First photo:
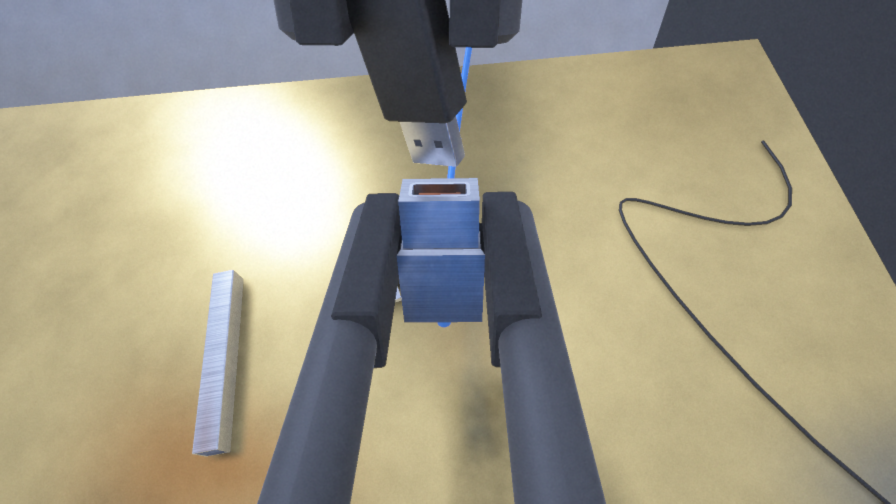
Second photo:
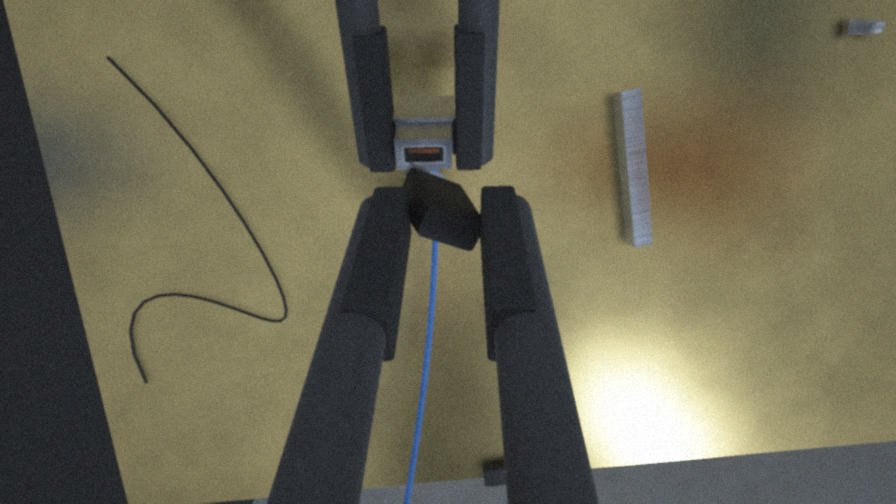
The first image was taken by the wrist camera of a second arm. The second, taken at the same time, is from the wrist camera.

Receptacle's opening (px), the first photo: (439, 189)
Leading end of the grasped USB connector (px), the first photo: (438, 159)
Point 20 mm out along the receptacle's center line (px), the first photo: (436, 103)
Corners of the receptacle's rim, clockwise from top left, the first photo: (413, 184), (466, 183), (467, 194), (411, 195)
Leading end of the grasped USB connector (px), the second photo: (424, 174)
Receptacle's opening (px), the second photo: (423, 154)
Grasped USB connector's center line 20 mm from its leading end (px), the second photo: (436, 199)
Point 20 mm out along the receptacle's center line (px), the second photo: (421, 184)
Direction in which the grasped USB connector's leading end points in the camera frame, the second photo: [-0.21, -0.49, 0.84]
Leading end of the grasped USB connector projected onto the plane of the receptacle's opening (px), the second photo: (424, 167)
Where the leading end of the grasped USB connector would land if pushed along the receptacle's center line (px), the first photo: (439, 180)

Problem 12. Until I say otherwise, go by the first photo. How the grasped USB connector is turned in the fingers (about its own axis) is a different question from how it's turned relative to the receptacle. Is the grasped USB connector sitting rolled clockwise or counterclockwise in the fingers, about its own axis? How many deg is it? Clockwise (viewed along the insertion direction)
Clockwise, 26.1°

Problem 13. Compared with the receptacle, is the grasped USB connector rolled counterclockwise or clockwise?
Clockwise

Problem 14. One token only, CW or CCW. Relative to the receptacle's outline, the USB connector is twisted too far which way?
CW

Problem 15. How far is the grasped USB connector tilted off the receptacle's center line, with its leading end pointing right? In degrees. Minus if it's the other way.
+12.1

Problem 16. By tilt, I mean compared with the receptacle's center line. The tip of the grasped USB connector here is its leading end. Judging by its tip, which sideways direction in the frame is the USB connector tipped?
Right

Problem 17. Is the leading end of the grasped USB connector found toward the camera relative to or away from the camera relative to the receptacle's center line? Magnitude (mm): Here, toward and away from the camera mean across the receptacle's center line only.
Away, 4.4 mm

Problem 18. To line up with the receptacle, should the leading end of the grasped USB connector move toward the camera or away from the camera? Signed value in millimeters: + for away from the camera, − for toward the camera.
-4.4
